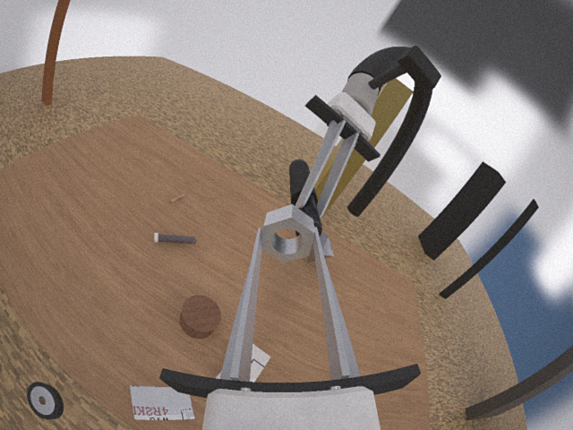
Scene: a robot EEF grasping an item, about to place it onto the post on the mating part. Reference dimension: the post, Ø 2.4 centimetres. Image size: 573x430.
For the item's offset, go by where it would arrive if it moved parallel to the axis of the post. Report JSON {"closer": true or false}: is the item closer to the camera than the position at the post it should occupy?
{"closer": true}
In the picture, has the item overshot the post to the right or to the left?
It has overshot to the left.
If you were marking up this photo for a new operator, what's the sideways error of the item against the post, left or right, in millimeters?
Left, 17 mm
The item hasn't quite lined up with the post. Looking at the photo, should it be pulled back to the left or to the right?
It should be pulled back to the right.
